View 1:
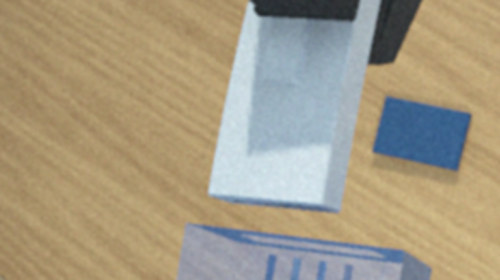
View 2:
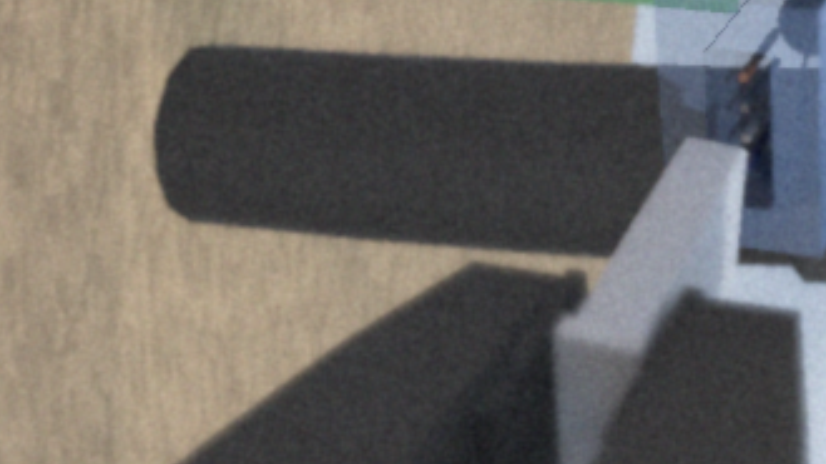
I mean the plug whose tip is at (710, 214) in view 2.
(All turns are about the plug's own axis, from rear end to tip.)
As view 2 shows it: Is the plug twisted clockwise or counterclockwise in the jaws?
clockwise
